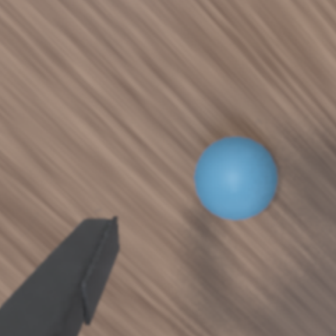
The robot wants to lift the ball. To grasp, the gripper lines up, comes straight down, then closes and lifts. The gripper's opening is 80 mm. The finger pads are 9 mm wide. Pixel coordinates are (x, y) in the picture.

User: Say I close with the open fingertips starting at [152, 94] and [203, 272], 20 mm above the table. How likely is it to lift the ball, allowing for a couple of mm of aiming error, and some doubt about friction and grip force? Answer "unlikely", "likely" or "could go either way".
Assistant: unlikely
